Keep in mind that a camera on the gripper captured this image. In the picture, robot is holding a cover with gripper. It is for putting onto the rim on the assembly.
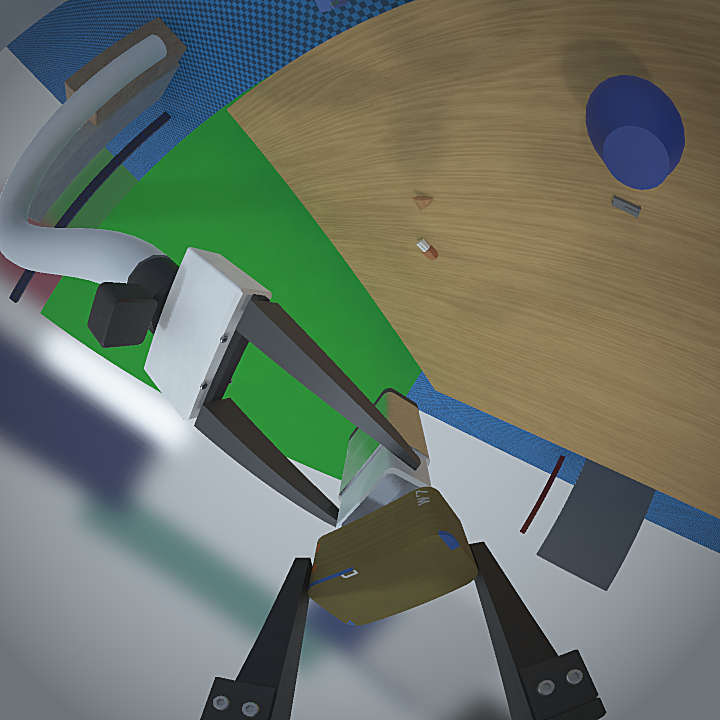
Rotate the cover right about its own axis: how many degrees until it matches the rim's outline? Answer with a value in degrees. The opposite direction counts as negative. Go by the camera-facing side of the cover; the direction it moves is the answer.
-23

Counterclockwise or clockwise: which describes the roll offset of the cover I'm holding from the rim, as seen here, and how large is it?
Clockwise, 23°.
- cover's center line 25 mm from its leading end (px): (392, 583)
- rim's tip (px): (382, 511)

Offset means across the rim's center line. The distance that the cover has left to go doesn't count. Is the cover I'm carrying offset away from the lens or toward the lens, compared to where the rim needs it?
It's offset toward the lens.

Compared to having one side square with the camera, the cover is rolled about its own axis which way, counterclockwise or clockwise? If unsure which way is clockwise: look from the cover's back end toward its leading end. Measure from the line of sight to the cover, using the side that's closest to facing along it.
counterclockwise
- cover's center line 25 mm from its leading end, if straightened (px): (388, 585)
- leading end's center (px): (388, 537)

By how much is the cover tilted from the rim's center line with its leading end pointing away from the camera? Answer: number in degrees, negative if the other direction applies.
3

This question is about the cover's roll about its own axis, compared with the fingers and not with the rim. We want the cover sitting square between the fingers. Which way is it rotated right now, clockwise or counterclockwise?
Right now it's rotated counterclockwise, by 29°.

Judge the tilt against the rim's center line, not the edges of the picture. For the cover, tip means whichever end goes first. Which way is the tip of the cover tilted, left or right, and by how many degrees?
Left, 3 degrees
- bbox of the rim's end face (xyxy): [333, 464, 435, 547]
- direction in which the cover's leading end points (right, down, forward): [0.04, -0.22, 0.97]

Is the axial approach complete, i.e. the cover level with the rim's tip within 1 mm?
no
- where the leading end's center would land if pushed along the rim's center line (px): (388, 498)
